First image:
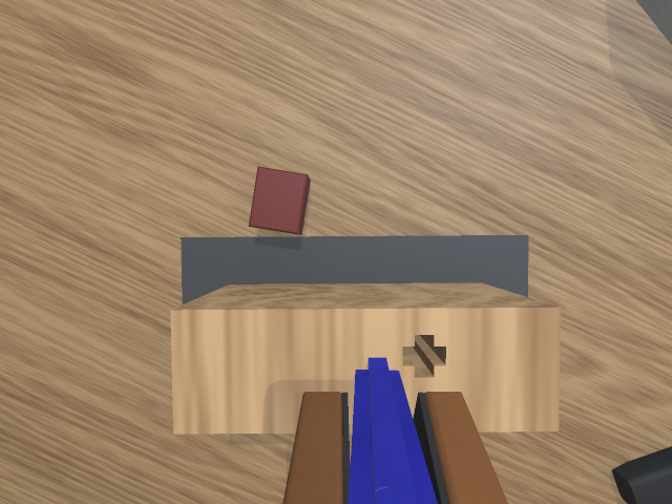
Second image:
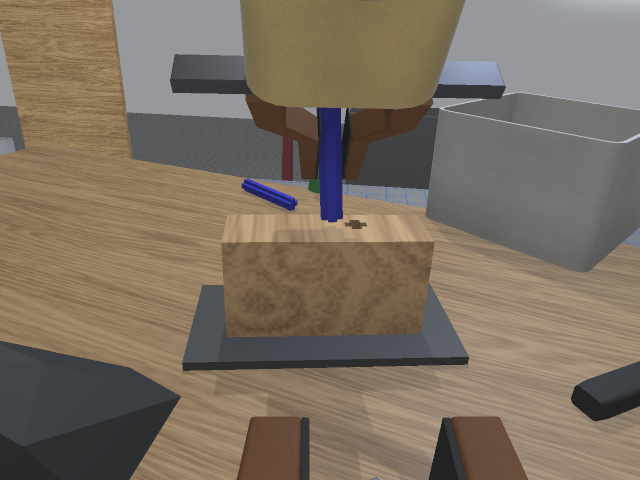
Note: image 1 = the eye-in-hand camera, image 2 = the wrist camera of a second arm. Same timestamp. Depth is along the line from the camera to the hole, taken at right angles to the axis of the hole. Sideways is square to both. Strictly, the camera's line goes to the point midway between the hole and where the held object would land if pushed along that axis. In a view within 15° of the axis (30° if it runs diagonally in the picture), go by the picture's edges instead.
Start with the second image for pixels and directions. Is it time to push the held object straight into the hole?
No. Tilt the held object's back end 4 deg right, pivoting on its tip. Shift the held object 10.9 mm right and 5.1 mm to the far side. Then push it straight in.
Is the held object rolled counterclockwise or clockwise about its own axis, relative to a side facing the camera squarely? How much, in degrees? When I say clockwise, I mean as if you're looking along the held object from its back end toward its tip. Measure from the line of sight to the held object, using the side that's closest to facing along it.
counterclockwise, 5 deg
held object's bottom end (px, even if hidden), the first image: (377, 378)
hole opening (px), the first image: (424, 356)
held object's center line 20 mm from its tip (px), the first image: (381, 420)
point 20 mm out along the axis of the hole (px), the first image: (450, 391)
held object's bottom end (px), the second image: (331, 218)
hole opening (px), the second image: (355, 224)
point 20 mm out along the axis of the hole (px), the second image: (358, 182)
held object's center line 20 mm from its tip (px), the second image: (330, 175)
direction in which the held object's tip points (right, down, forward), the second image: [0.04, 0.91, 0.42]
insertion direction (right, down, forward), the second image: [-0.03, 0.91, 0.42]
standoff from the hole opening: 4.4 mm
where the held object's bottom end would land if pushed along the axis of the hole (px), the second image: (331, 227)
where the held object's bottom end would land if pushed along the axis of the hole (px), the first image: (374, 371)
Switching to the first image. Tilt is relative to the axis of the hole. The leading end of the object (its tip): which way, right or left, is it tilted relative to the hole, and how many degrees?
Right, 3°
